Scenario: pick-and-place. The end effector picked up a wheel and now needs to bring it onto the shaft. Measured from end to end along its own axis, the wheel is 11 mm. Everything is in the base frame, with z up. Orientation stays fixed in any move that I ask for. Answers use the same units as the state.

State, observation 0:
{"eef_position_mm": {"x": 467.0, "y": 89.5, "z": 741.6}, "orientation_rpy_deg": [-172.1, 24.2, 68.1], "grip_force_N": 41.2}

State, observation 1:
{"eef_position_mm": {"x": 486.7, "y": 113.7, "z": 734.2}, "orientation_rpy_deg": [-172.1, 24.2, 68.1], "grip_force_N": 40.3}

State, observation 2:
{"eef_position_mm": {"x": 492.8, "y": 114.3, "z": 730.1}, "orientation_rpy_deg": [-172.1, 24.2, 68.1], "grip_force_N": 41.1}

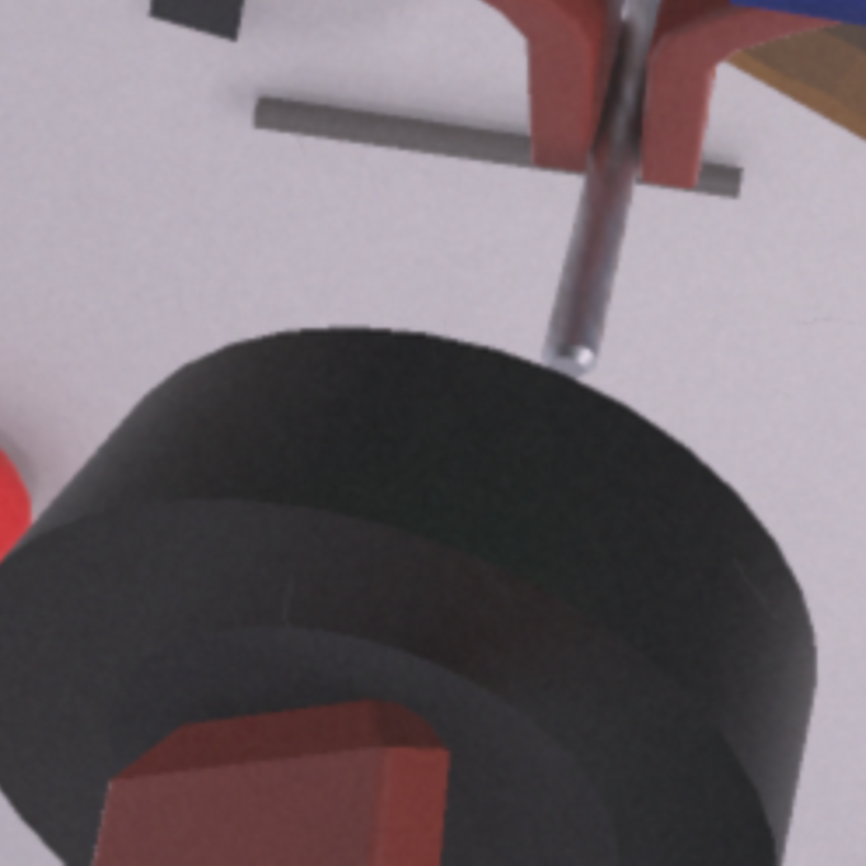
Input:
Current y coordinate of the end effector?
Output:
114.3 mm
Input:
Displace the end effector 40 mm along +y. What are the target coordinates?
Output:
{"x": 492.8, "y": 154.3, "z": 730.1}
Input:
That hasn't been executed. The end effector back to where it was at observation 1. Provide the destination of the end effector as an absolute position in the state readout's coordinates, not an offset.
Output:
{"x": 486.7, "y": 113.7, "z": 734.2}
